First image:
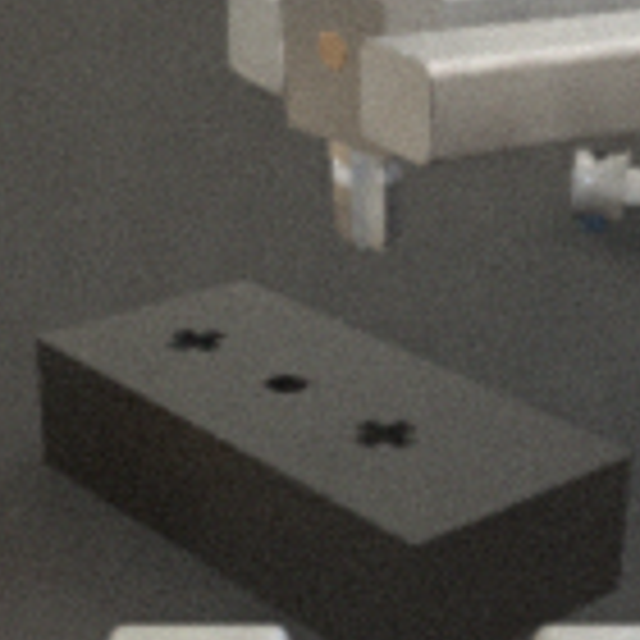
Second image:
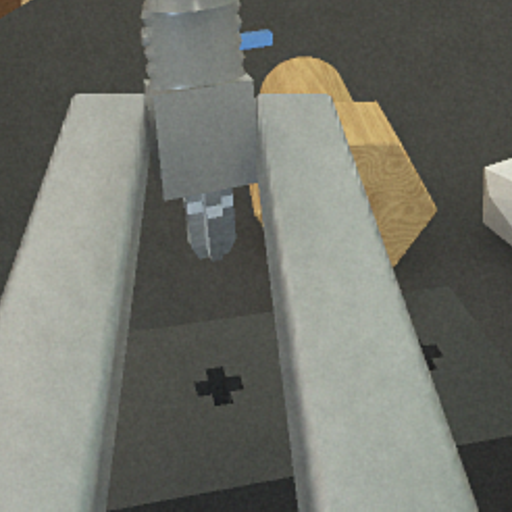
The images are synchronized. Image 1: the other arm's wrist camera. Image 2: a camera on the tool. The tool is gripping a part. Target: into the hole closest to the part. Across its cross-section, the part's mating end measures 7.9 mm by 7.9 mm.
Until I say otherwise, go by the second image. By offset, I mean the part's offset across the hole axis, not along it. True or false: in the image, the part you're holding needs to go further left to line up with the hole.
False
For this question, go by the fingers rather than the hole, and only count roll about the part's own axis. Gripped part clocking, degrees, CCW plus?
+14°
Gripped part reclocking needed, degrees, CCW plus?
-14°
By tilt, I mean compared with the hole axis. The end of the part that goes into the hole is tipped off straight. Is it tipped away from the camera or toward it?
toward
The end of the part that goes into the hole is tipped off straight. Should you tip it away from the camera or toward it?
away
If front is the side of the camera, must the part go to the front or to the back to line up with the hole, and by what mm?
To the front, 3.4 mm.
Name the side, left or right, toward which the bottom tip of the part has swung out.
right
